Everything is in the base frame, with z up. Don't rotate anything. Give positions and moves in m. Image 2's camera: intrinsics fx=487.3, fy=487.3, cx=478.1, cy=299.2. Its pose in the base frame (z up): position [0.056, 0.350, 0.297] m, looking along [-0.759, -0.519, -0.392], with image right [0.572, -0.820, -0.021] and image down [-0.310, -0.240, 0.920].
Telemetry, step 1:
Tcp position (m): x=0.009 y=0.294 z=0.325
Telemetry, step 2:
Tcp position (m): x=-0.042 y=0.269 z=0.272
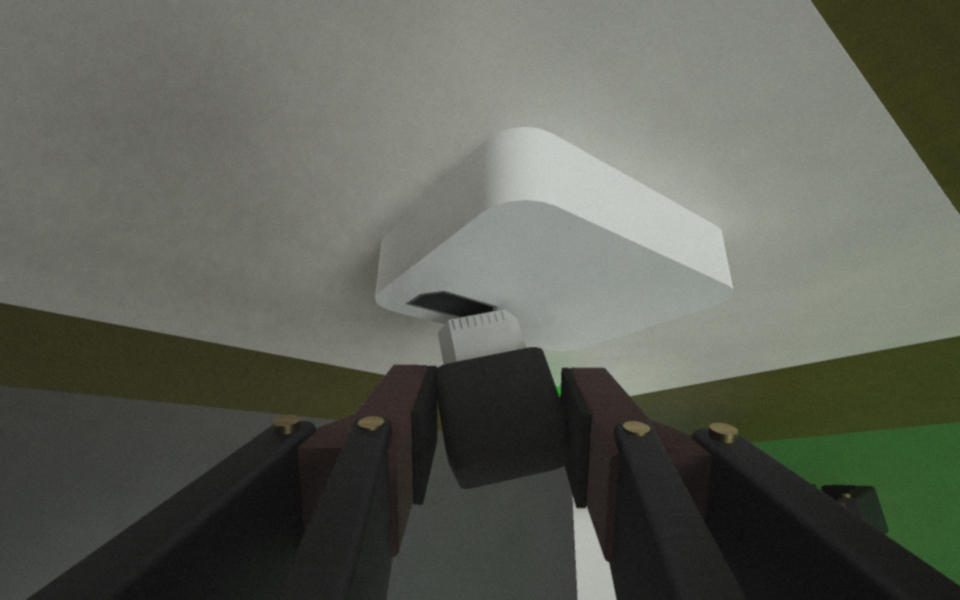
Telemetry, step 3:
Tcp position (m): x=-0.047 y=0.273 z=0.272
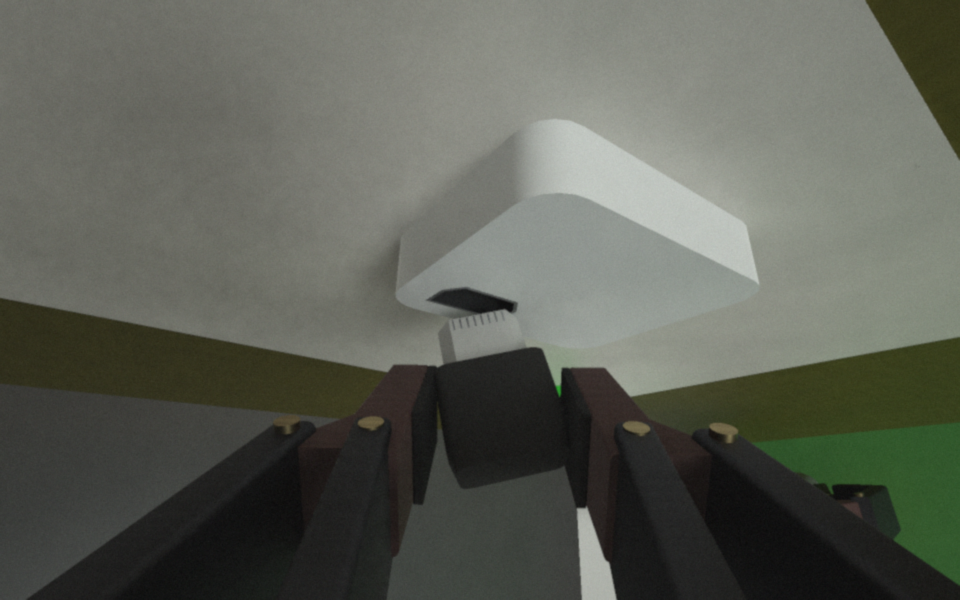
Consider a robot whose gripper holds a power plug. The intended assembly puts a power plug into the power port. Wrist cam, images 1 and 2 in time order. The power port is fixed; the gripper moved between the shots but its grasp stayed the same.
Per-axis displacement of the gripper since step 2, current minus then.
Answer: x=-0.005 y=0.004 z=0.000
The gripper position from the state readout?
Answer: x=-0.047 y=0.273 z=0.272
